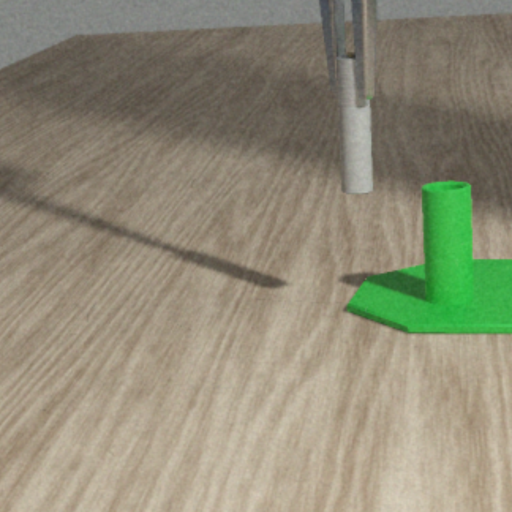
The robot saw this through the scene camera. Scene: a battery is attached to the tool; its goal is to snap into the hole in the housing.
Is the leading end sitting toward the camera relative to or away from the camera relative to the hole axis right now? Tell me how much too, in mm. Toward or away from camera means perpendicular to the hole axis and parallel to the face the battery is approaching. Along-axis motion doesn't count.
Hard to tell from this view: somewhere between 5.0 mm toward and 6.0 mm away. A closer look or another angle would help.
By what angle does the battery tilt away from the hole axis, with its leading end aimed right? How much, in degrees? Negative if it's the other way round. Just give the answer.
-1
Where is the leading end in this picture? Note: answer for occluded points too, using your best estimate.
(357, 191)
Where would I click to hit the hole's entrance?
(446, 185)
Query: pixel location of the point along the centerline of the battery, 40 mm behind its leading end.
(352, 69)
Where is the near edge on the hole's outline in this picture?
(446, 189)
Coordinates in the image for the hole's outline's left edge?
(427, 186)
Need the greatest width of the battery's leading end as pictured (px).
30 px
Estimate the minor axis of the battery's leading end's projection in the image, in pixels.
7 px
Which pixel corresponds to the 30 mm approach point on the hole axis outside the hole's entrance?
(443, 94)
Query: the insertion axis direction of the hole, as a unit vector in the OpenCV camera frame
[0.05, 0.94, 0.35]
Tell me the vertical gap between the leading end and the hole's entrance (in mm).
0.3 mm
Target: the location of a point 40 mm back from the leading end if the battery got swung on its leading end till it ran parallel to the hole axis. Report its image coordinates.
(350, 68)
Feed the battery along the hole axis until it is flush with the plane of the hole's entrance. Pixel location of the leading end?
(357, 192)
